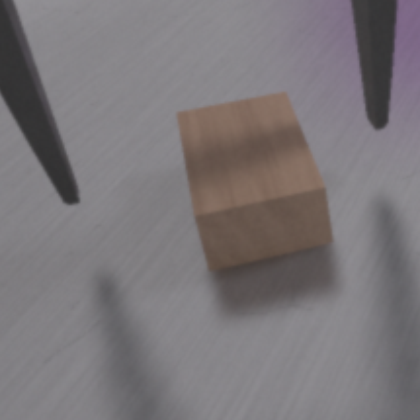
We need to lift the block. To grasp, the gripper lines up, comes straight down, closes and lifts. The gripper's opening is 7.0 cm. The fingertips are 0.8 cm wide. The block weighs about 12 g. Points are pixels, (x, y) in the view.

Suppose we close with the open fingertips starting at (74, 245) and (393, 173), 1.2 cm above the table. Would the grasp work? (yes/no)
yes
